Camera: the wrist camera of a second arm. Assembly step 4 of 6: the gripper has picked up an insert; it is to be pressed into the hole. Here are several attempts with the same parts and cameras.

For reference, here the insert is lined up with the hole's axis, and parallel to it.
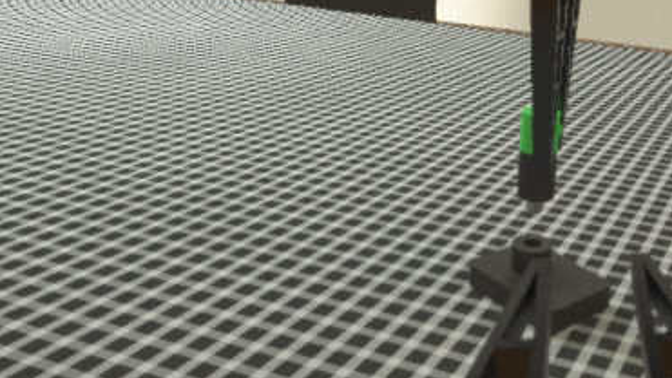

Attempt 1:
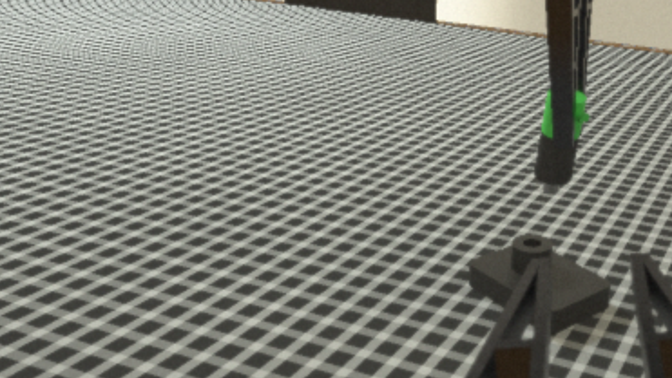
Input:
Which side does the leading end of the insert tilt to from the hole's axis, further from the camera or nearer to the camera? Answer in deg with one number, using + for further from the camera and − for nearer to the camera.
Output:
8
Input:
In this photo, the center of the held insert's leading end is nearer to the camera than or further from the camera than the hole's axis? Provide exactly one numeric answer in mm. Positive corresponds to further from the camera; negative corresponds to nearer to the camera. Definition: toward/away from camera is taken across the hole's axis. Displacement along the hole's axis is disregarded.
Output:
-0.6
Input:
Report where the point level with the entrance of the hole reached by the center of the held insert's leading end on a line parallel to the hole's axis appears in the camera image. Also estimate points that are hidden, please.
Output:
(546, 244)

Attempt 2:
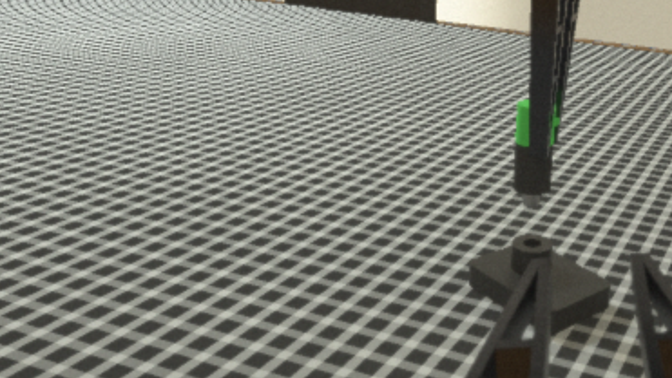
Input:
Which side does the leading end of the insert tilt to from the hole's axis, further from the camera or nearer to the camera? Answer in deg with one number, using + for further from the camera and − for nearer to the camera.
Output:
-2
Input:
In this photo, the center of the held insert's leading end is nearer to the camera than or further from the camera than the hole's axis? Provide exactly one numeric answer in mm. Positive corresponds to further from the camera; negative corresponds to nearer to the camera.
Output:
-0.3
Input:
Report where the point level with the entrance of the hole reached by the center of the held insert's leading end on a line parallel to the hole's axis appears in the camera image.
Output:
(528, 243)

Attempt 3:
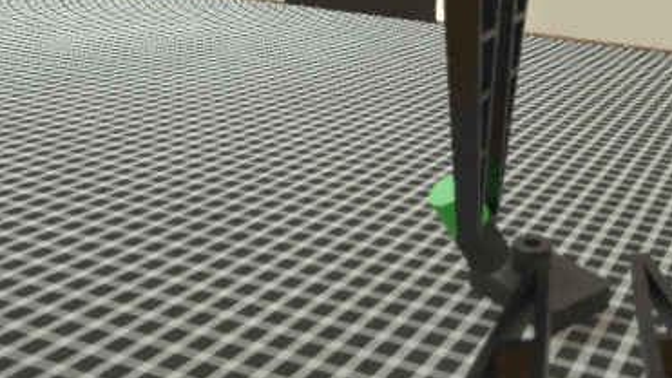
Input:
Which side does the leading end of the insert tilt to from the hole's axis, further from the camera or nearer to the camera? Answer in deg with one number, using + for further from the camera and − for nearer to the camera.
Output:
19
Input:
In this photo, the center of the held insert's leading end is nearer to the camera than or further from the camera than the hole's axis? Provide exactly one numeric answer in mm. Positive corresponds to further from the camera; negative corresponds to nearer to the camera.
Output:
-25.4
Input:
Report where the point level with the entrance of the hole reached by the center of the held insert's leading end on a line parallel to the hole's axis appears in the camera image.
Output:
(498, 278)
